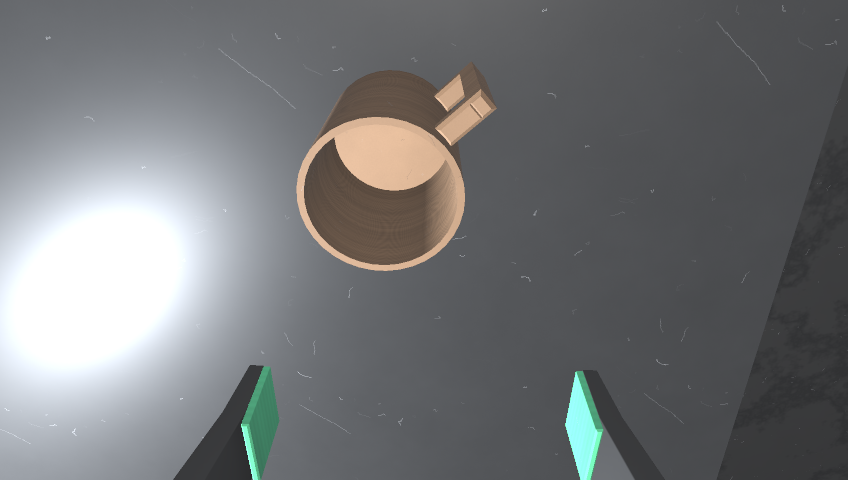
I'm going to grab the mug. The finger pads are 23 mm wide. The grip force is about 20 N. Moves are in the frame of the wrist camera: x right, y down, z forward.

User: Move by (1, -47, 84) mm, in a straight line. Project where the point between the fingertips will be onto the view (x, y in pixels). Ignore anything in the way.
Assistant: (424, 240)

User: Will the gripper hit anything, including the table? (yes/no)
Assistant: no

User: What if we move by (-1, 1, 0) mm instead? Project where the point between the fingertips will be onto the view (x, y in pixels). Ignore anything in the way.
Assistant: (420, 398)

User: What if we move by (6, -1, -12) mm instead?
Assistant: (445, 405)

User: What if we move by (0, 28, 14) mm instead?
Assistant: (422, 469)

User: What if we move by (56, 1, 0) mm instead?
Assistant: (608, 397)
